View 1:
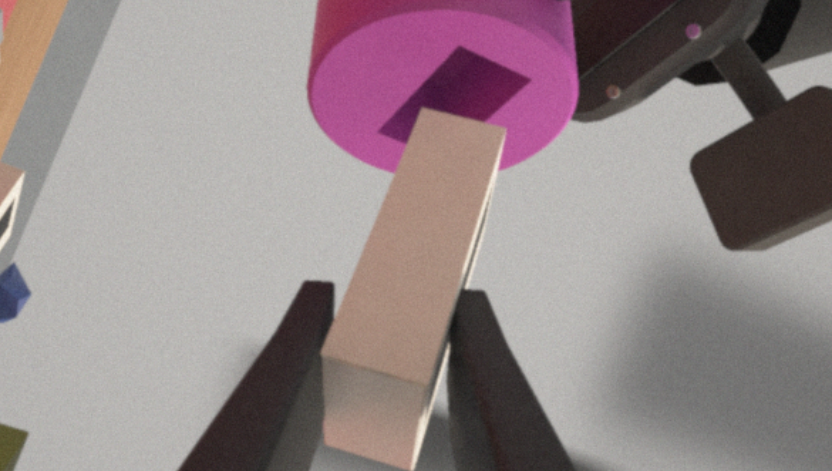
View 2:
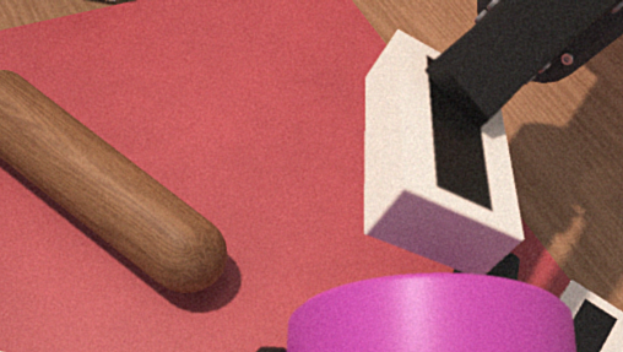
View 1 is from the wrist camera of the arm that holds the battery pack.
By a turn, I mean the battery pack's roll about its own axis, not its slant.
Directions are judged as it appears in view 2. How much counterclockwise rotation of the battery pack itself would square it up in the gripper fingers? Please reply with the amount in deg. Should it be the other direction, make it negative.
-1
